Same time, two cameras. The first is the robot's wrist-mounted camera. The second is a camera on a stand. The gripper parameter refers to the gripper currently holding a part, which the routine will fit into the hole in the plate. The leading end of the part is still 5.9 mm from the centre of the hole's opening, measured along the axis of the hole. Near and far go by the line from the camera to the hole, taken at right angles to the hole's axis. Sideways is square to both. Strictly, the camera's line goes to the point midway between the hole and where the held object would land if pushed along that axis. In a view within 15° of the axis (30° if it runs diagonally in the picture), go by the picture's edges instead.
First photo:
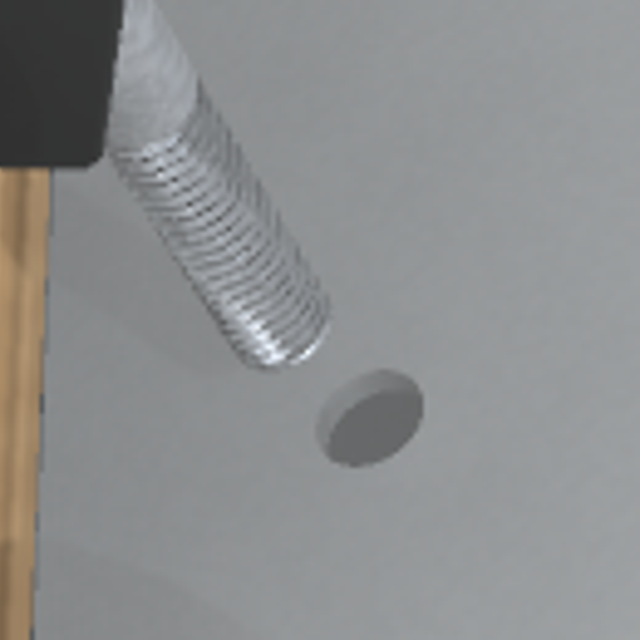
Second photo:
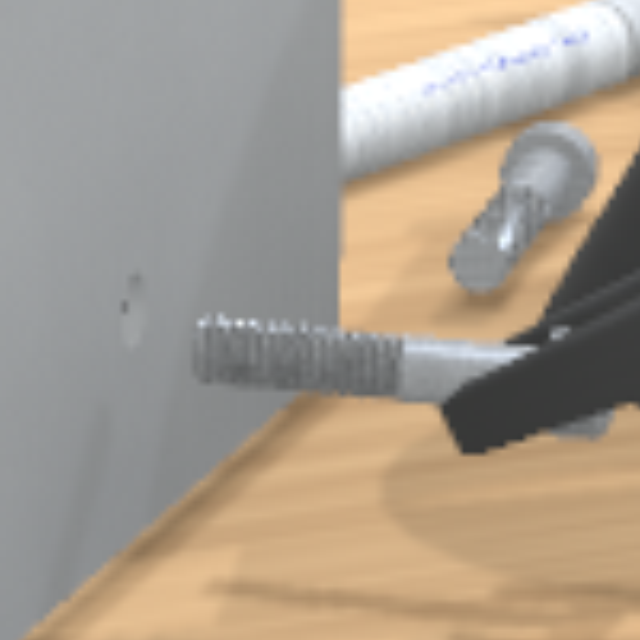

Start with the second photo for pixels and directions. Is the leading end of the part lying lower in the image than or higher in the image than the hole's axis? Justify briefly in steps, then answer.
Tip at (202, 349), hole at (133, 310)
Gap along the axis ≈ 5.9 mm
Pushed straight in, it lands at (126, 342)
Its miss has a component of 32.8 px down in the image
Scale that way ≈ 13.71 px/mm
Offset = 32.8 / 13.71 = 2.4 mm
So: Lower

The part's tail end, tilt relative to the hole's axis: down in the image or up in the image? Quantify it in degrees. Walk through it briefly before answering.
Tip at (202, 349)
20 mm back along its center line: (463, 373)
If it were straight, that would be at (463, 373)
The difference has a component of 0.0 px down in the image
At about 13.88 px/mm, that's 0.0 / 13.88 = 0.0 mm
Its tail end leans asin(0.0 / 20) = 0° that way
So: 0°
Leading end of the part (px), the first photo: (284, 330)
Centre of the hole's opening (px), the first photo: (369, 417)
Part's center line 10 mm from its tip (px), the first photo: (200, 194)
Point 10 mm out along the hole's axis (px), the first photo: (293, 291)
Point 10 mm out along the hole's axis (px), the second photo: (262, 322)
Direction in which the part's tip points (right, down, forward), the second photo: [-0.94, -0.13, 0.31]
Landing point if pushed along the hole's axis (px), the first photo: (328, 401)

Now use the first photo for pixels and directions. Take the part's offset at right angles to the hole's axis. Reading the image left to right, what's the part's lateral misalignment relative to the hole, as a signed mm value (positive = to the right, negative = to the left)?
-1.2 mm
